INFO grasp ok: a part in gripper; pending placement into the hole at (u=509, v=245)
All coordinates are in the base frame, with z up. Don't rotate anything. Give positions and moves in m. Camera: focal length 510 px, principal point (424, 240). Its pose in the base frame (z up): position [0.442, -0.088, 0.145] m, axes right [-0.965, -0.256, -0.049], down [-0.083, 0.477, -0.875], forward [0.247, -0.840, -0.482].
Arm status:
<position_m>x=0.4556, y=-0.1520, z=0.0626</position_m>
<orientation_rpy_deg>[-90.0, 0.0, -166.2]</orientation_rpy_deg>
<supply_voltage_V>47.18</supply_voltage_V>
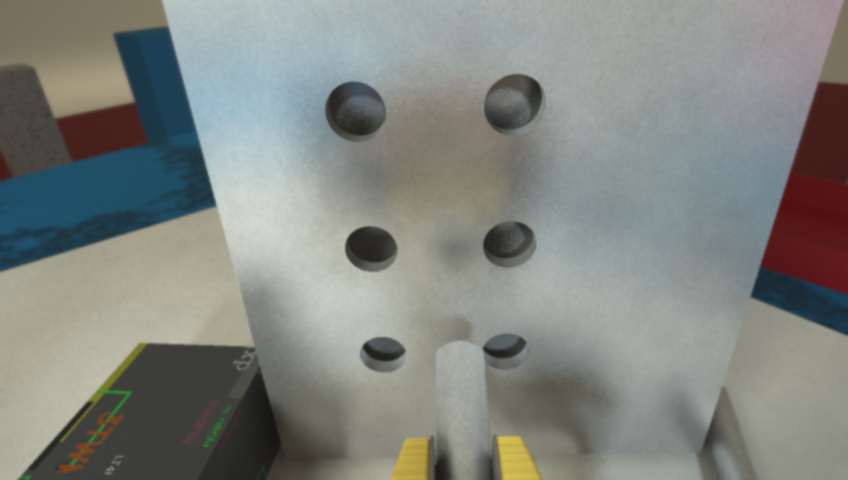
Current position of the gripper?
x=0.4556, y=-0.1520, z=0.0626
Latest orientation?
[-90.0, 0.0, -166.2]
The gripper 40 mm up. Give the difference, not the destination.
x=0.0000, y=0.0000, z=0.0400
